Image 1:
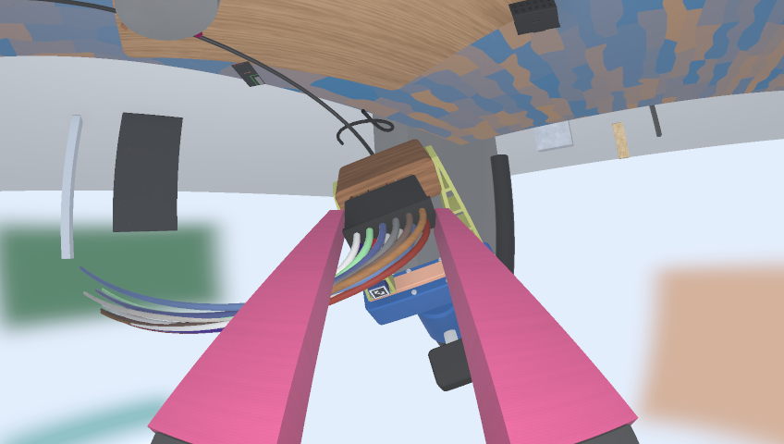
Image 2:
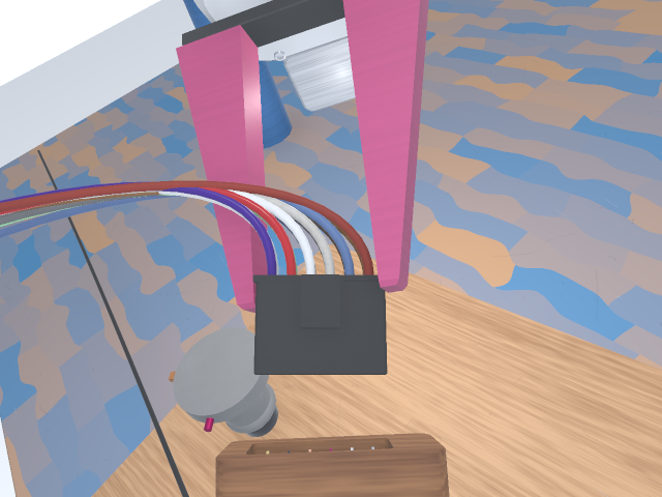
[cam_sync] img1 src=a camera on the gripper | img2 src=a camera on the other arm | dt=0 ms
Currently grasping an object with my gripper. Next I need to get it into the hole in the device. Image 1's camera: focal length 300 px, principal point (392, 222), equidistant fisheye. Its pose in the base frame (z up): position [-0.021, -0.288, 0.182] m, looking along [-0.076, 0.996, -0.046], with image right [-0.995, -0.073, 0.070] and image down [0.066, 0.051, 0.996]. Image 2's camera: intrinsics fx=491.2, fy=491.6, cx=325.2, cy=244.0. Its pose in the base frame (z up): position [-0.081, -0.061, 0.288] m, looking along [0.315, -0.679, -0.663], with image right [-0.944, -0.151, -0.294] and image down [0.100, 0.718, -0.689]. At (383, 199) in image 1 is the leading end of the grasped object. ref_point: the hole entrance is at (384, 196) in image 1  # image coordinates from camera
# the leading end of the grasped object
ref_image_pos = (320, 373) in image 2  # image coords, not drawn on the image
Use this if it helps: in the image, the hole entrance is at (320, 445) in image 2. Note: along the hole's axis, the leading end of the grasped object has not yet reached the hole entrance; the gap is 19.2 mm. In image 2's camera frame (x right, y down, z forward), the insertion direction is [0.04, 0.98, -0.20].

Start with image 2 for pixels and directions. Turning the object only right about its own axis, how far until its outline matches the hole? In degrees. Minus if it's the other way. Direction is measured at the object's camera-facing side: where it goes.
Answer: 1
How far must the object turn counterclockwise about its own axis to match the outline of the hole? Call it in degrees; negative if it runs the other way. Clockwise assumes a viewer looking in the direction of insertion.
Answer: 1
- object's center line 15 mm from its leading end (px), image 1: (387, 213)
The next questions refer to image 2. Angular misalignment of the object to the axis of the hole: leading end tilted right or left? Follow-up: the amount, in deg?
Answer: left, 2 degrees
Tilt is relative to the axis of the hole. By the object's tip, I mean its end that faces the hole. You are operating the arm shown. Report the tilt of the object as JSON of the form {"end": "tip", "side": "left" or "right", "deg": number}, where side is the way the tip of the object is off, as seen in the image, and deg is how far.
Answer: {"end": "tip", "side": "left", "deg": 2}
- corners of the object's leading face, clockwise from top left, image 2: (252, 374), (260, 371), (382, 371), (387, 374)
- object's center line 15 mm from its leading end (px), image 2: (320, 322)
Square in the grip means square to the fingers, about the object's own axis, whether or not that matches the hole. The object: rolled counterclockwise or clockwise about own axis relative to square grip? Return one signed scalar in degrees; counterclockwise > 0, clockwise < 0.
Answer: 19
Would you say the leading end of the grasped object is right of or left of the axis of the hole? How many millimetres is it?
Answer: right, 1.0 mm
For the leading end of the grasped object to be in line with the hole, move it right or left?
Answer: left
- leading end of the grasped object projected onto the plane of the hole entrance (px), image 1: (381, 184)
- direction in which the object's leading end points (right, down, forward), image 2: [0.00, 0.98, -0.19]
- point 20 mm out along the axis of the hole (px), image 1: (387, 212)
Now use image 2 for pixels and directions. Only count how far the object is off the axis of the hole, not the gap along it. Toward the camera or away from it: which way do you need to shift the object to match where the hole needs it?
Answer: Toward
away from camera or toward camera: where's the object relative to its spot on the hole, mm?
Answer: away from camera, 7.7 mm
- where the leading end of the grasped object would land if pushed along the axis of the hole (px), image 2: (323, 440)
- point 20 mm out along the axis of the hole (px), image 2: (317, 372)
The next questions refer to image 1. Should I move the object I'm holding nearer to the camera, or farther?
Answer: I should move it farther.
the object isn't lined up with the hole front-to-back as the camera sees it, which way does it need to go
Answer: back, away from the camera
